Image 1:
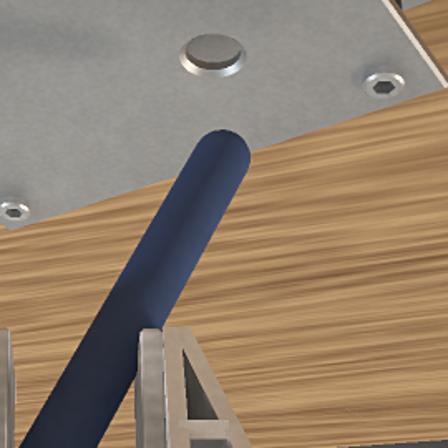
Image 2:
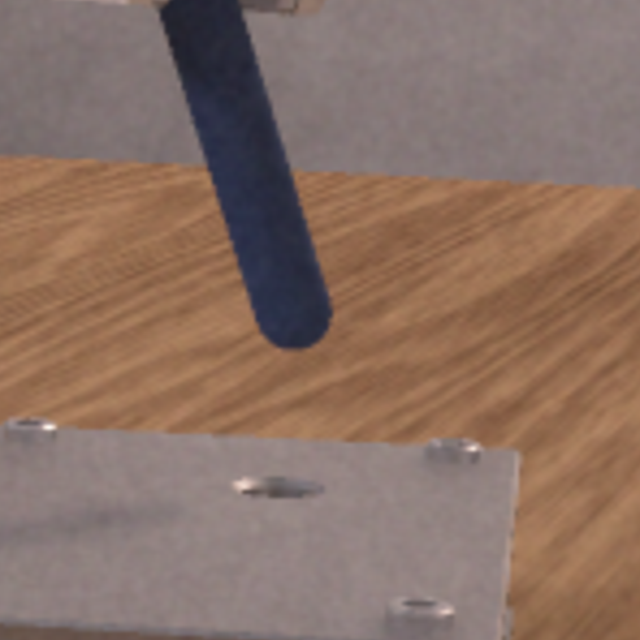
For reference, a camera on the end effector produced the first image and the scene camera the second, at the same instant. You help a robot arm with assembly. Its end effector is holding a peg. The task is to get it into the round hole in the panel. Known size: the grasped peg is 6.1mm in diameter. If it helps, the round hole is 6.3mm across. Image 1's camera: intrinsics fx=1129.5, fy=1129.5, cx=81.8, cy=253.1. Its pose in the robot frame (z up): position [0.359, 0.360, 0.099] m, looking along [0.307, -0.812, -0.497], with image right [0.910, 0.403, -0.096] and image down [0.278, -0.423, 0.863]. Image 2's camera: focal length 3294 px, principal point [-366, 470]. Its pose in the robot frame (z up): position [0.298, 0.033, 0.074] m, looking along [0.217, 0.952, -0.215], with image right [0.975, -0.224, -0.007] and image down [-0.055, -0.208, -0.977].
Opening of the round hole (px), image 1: [212, 56]
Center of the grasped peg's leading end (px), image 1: [232, 139]
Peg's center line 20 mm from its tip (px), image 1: [153, 278]
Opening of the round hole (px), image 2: [278, 487]
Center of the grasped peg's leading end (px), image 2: [304, 345]
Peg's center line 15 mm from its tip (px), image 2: [251, 177]
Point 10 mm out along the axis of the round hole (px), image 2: [283, 365]
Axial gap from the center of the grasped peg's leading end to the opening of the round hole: 11 mm
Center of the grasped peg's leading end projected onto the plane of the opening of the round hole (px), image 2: [298, 482]
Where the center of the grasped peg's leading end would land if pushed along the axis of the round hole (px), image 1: [235, 57]
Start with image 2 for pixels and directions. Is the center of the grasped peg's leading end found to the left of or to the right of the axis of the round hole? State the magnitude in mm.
2 mm right
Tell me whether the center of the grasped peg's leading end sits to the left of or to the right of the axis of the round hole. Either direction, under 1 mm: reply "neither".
Right
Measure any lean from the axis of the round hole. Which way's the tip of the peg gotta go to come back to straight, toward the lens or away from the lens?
Toward
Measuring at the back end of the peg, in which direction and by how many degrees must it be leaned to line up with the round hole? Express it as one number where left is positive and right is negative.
-17°
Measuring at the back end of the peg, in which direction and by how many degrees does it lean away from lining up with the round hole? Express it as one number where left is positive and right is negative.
+17°
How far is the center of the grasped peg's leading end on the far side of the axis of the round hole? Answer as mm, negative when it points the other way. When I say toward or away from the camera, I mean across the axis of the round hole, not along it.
+2
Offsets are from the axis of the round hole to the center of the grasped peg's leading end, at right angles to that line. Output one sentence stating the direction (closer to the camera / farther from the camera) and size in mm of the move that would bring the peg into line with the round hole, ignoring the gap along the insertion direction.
Move it 2 mm closer to the camera.
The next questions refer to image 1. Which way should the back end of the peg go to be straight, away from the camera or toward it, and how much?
Away from the camera, 6 degrees.
